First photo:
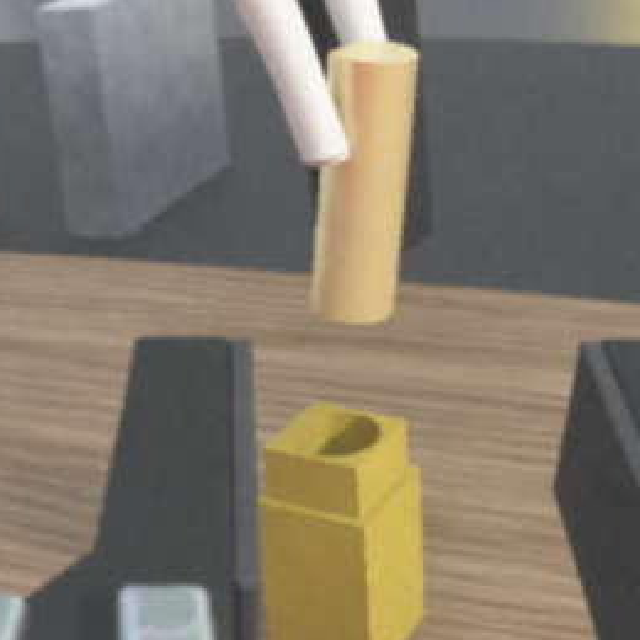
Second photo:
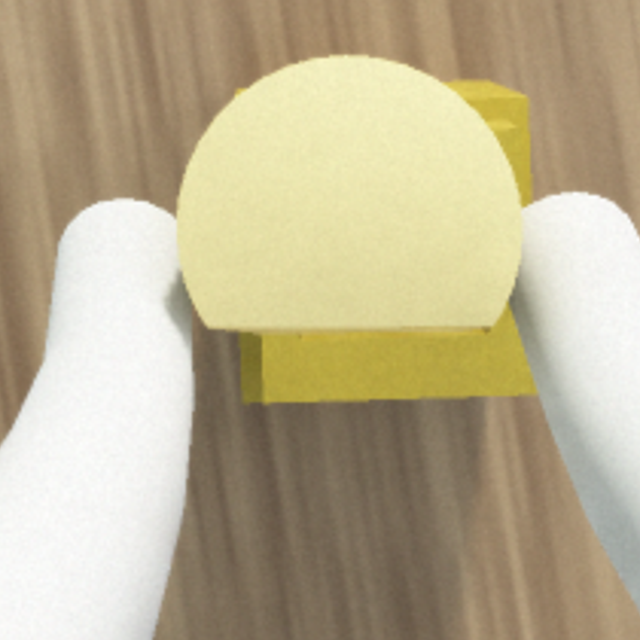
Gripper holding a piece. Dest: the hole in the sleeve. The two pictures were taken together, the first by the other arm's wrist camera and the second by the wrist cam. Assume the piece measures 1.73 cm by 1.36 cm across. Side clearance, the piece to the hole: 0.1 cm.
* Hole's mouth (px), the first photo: (334, 433)
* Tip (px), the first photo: (349, 304)
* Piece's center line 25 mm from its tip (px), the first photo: (360, 187)
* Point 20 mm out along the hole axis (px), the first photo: (328, 346)
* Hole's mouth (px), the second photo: (391, 265)
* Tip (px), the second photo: (356, 262)
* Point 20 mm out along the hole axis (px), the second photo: (405, 296)
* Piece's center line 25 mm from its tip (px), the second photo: (353, 248)
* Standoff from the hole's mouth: 28 mm
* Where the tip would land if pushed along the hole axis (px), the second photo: (344, 224)
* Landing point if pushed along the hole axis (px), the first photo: (358, 428)
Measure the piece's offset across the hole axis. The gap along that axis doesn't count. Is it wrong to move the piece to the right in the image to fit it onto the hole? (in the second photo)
No
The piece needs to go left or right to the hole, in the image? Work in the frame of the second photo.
Right
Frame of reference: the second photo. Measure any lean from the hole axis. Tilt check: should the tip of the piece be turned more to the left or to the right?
left
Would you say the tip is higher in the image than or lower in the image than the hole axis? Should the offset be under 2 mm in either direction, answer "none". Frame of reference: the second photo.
Higher
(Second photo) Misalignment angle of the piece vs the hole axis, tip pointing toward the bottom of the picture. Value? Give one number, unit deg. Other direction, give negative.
+8
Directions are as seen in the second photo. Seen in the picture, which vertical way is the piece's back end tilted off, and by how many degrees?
Up, 8°
